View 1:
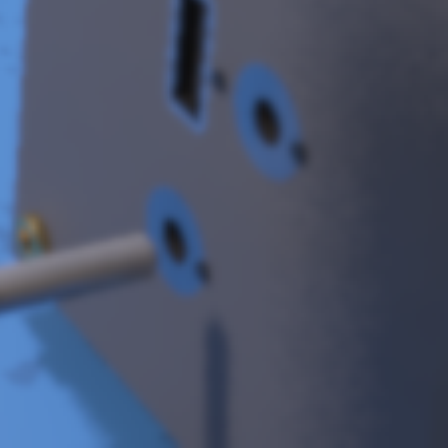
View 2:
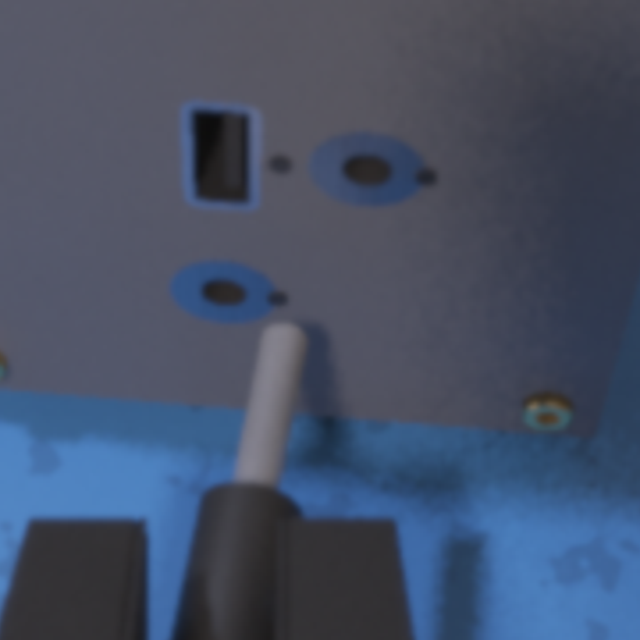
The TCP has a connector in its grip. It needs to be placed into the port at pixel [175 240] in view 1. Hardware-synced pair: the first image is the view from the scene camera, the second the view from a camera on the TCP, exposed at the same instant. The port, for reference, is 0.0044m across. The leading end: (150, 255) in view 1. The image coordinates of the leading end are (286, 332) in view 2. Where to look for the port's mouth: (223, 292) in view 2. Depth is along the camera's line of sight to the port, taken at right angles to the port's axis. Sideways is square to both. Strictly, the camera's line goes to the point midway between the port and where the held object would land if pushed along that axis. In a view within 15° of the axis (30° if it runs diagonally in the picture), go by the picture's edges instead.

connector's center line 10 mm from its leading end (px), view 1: (48, 279)
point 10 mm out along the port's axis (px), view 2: (210, 383)
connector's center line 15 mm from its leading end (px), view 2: (257, 478)
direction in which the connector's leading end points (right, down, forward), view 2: [0.11, -0.74, 0.66]
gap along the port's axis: 0.0070 m
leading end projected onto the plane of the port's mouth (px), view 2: (293, 268)
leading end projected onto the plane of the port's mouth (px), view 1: (216, 234)

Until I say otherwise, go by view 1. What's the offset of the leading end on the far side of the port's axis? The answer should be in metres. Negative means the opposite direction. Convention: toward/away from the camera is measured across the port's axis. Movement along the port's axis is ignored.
-0.0079

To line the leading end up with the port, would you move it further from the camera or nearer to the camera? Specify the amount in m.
further, 0.0079 m

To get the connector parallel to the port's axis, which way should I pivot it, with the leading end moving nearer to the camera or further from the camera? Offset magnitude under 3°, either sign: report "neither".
neither

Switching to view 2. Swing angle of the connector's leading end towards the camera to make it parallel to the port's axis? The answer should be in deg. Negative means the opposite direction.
+1

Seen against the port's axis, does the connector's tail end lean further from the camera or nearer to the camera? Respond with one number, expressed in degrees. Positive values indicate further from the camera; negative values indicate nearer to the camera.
-1
